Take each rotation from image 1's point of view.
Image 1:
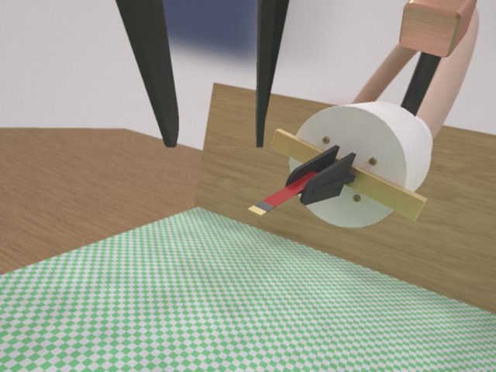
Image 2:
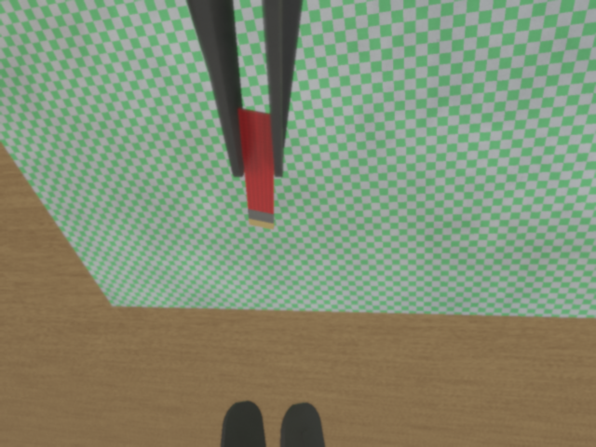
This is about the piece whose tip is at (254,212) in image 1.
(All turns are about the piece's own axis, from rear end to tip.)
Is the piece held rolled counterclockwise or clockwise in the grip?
counterclockwise
